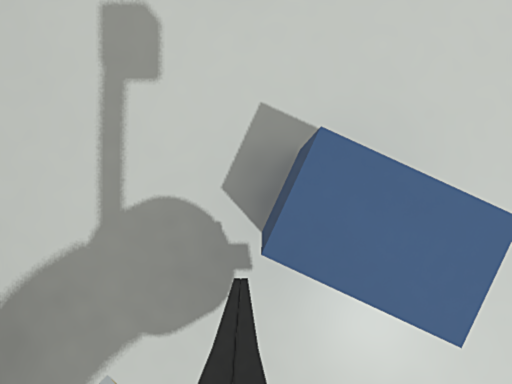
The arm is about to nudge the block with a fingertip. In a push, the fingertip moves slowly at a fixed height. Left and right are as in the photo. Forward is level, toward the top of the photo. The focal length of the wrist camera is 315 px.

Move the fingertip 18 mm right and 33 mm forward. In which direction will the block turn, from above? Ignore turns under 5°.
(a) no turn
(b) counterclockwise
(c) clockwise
c
